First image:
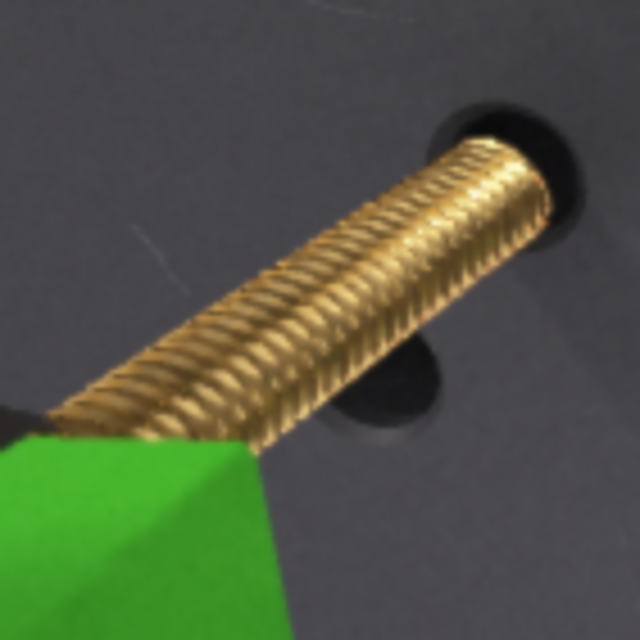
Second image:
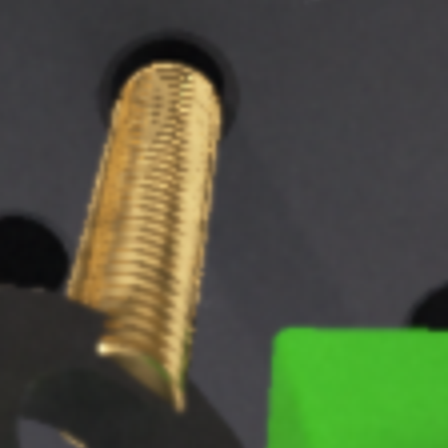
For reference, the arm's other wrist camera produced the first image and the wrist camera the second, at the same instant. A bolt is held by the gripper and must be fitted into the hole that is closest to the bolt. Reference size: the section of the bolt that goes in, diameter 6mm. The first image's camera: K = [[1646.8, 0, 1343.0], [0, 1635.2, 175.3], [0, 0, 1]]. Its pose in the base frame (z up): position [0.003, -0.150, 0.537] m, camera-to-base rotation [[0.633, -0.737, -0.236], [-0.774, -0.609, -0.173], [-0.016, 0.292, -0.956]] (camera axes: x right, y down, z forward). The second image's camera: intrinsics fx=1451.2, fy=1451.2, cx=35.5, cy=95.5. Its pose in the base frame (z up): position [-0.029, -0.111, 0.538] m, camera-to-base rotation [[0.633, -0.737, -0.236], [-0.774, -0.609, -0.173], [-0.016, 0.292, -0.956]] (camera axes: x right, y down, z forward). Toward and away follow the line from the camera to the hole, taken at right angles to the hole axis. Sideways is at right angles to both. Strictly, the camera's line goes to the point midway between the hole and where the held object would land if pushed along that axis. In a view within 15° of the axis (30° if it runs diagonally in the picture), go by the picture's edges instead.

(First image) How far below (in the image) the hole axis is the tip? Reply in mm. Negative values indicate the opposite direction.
0.3

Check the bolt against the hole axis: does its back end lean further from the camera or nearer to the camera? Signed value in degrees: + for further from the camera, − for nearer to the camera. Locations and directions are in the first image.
12

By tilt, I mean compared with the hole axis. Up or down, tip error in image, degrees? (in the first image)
Up 4°

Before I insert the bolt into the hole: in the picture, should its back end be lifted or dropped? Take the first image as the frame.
Lifted

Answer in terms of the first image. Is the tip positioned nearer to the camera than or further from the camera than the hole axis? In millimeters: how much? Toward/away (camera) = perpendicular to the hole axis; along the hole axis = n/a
0.1 mm further

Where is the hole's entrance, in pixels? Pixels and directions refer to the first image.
(506, 178)

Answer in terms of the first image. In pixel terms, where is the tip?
(499, 188)

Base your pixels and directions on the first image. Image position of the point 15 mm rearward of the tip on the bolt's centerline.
(284, 343)

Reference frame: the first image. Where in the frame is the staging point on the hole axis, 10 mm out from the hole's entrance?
(396, 242)

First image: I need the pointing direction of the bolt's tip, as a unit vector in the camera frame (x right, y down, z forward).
[0.17, -0.44, 0.88]

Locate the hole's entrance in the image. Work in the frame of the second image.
(168, 98)

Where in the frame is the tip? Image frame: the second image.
(169, 107)

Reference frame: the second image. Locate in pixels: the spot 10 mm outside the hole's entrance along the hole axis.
(182, 155)

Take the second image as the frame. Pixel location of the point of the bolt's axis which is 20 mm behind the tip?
(131, 302)

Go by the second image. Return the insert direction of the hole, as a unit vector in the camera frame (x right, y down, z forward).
[0.02, -0.29, 0.96]

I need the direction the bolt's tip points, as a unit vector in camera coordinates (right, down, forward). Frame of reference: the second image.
[0.17, -0.44, 0.88]

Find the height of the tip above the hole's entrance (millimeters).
0.8

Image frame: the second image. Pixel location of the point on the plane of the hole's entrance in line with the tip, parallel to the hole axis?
(168, 103)

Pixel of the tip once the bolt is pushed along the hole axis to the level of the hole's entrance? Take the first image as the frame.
(507, 184)
